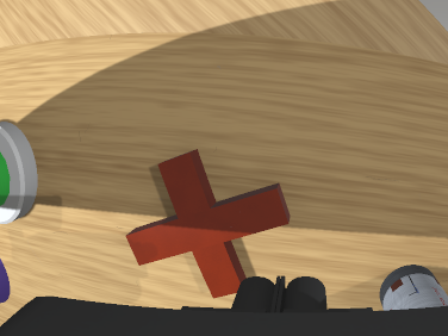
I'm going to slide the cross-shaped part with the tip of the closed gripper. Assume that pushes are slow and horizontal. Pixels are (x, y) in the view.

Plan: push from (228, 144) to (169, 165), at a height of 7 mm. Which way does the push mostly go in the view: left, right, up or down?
left

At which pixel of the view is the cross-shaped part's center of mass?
(203, 226)

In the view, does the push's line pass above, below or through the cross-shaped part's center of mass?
Above it

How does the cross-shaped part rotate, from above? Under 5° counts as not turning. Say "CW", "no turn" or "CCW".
CCW
